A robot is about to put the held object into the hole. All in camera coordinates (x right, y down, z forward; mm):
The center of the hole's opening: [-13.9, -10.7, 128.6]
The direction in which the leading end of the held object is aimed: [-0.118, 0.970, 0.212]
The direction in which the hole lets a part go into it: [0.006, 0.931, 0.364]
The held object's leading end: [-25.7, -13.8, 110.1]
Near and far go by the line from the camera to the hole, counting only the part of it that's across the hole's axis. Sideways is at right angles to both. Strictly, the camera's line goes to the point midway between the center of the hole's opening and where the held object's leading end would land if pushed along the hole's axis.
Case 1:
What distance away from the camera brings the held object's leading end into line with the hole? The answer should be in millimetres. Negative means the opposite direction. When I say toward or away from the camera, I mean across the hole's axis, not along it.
14
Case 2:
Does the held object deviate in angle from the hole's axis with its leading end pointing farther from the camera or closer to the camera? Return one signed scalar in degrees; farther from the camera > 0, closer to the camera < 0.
-8
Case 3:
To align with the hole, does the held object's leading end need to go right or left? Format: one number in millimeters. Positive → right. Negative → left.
14
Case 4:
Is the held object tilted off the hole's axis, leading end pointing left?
Yes
